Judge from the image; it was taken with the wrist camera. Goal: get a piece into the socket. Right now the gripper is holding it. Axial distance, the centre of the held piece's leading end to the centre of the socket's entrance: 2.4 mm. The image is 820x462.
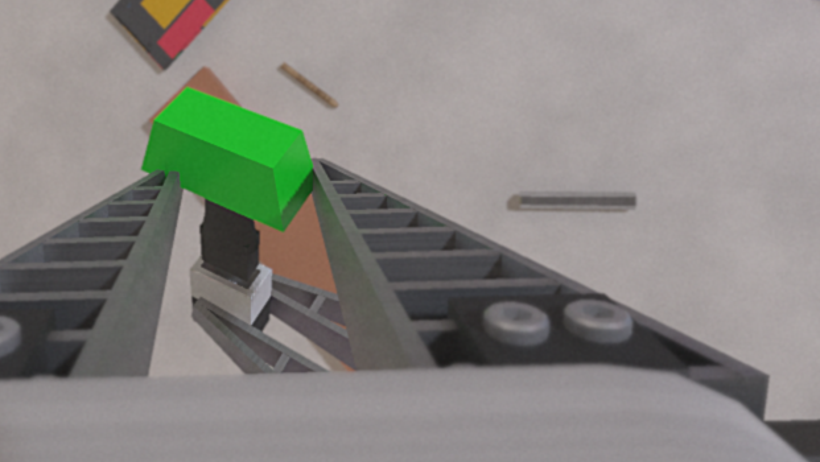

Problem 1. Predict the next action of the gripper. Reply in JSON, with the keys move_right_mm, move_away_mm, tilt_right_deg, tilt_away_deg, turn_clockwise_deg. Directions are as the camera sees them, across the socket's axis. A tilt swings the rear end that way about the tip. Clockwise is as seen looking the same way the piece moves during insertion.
{"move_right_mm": 0.1, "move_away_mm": 0.0, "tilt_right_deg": 0, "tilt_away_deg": 0, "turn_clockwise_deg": 0}

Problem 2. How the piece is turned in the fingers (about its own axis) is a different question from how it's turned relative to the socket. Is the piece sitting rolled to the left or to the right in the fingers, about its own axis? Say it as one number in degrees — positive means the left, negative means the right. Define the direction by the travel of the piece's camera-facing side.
+31
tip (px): (230, 263)
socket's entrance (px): (230, 268)
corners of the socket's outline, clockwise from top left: (213, 248), (261, 270), (248, 289), (199, 266)
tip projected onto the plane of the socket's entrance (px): (230, 268)
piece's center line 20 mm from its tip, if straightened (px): (229, 211)
